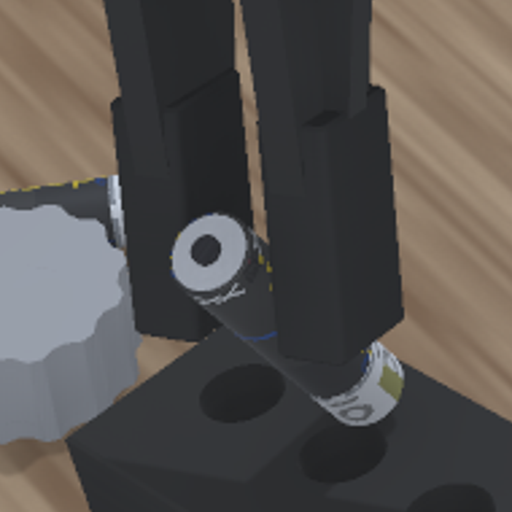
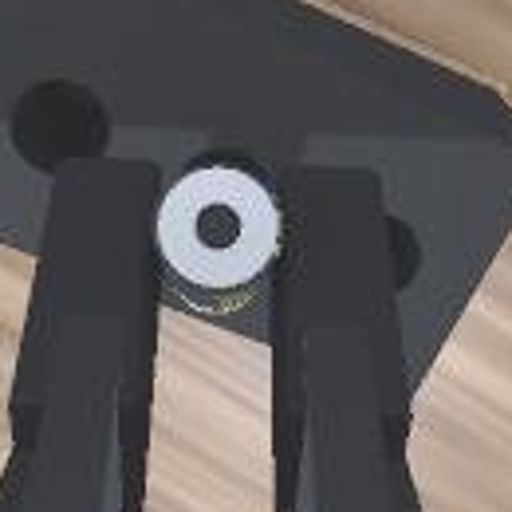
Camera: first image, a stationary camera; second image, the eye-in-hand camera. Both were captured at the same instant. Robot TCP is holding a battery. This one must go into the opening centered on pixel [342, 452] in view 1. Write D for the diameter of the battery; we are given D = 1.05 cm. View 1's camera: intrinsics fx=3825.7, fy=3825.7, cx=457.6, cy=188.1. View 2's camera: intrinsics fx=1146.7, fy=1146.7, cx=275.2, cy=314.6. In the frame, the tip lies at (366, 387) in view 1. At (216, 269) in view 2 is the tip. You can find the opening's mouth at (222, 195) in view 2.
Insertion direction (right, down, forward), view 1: [0.21, 0.79, 0.58]
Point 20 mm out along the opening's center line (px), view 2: (221, 265)
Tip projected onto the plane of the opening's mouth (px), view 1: (373, 412)
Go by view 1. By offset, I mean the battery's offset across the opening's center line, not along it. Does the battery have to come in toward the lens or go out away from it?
in
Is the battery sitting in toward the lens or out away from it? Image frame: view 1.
out
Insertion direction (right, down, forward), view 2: [-0.03, -0.45, 0.89]
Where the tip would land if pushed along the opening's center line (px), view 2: (217, 254)
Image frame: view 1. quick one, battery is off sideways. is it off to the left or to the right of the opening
to the right
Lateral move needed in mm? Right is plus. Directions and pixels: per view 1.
-5 mm
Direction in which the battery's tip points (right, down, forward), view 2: [-0.05, 0.03, 1.00]
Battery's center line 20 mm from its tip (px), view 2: (217, 254)
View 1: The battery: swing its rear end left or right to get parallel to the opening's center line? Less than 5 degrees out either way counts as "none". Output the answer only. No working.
Right
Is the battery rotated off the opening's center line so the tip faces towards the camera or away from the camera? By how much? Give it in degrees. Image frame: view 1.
23.4 degrees away
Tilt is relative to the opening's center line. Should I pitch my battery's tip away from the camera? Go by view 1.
No.
